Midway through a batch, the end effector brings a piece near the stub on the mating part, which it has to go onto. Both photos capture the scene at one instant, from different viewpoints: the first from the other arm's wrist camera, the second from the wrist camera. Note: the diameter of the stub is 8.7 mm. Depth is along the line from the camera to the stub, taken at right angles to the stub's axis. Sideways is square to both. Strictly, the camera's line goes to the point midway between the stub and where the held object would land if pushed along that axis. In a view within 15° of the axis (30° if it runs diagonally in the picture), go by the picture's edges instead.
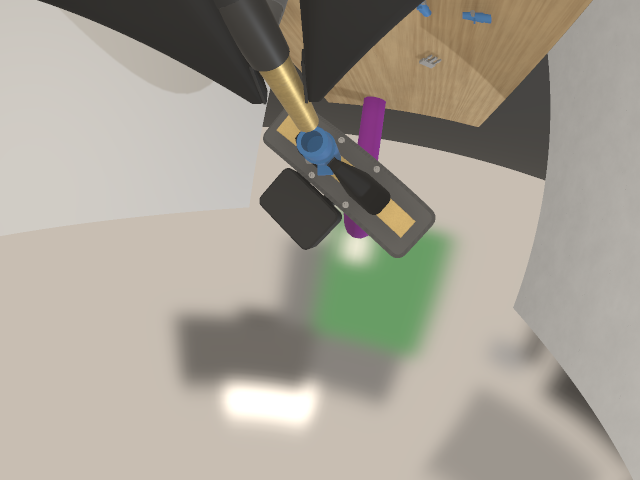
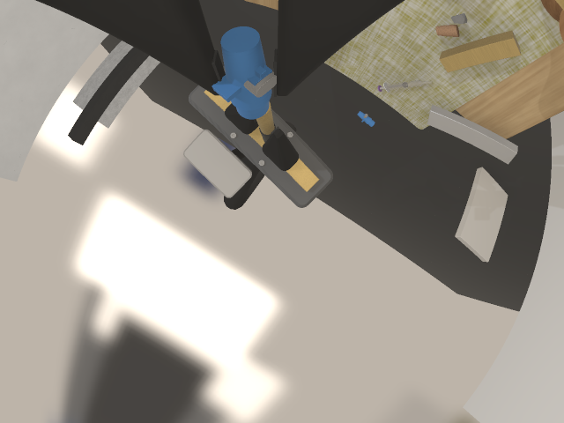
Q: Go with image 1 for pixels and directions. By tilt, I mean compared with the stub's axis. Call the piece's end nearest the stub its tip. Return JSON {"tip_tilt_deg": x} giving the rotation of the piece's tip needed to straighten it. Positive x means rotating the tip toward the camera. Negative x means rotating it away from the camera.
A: {"tip_tilt_deg": -4}
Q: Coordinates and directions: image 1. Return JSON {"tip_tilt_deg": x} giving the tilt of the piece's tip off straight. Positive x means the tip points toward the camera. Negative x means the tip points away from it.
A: {"tip_tilt_deg": 4}
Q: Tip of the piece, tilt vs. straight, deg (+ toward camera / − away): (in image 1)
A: 4°
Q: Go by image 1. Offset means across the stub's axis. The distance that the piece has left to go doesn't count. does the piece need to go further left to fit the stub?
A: no
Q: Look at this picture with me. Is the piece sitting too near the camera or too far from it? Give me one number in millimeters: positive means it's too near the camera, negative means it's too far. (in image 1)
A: +3.2 mm
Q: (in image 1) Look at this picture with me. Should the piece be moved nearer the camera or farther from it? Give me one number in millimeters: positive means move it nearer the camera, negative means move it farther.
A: -3.2 mm
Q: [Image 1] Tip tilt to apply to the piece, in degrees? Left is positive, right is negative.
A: -7°
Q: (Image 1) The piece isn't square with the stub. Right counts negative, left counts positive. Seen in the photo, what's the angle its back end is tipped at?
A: -7°
